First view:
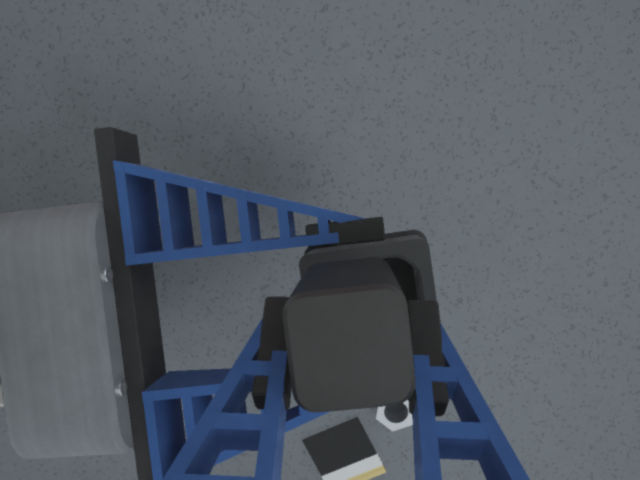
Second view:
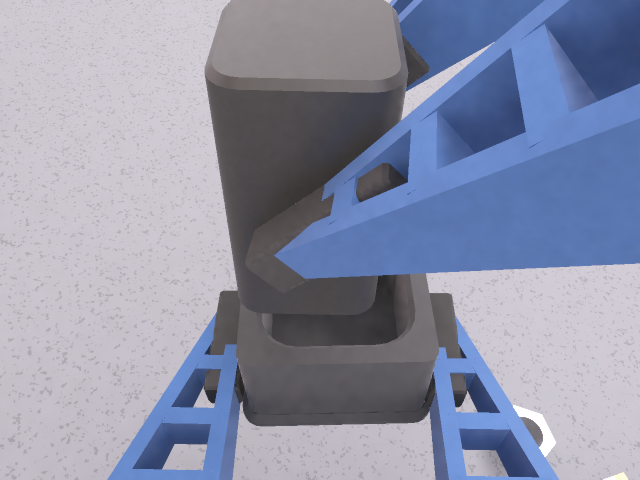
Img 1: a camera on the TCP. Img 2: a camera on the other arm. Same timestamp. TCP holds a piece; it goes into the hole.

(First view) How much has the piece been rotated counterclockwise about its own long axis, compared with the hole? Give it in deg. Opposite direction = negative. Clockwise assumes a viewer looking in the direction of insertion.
-2
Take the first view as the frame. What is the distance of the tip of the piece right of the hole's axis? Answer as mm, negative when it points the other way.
-5
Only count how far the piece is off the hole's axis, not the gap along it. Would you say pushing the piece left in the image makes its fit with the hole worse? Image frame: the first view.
Yes
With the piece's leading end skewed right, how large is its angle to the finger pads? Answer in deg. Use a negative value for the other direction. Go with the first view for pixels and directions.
0
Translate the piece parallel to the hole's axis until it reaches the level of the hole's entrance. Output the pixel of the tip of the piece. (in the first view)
(352, 296)
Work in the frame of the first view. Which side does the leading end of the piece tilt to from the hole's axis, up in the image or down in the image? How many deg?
Up, 2°
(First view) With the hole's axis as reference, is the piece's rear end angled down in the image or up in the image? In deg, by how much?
Down, 2°
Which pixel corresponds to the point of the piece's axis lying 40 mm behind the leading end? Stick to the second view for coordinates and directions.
(308, 48)
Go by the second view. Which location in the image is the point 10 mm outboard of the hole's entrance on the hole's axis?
(334, 247)
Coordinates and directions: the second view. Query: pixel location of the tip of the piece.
(308, 264)
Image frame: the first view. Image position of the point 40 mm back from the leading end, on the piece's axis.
(349, 347)
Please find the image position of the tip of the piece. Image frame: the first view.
(350, 303)
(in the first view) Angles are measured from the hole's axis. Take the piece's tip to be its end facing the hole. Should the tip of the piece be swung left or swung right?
It should be swung right.
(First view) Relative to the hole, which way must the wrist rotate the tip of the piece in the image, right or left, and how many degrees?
Right, 2 degrees
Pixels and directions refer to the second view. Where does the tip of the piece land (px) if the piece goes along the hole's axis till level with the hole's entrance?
(310, 300)
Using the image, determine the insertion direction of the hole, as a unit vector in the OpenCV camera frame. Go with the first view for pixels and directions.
[0.10, -0.06, 0.99]
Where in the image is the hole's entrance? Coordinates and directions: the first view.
(371, 311)
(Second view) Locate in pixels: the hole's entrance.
(334, 280)
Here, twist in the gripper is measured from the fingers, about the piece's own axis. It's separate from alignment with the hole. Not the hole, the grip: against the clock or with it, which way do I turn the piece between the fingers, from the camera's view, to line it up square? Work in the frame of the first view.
with
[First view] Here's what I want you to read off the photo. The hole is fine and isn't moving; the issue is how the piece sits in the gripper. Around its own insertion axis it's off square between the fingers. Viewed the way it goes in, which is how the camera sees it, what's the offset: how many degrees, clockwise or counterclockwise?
8 degrees counterclockwise
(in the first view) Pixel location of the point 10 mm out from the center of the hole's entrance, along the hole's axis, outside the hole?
(370, 318)
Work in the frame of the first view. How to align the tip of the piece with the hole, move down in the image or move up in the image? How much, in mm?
Down, 4 mm
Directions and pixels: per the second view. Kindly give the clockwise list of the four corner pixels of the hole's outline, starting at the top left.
(266, 229), (397, 226), (414, 341), (259, 344)
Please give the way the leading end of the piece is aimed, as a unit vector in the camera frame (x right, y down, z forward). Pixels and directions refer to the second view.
[-0.02, 0.68, 0.73]
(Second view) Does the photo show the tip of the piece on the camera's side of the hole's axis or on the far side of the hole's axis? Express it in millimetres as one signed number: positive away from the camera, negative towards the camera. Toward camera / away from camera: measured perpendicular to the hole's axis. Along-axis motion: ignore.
-5
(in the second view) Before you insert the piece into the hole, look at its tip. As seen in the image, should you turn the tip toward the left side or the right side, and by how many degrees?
The right side, 2 degrees
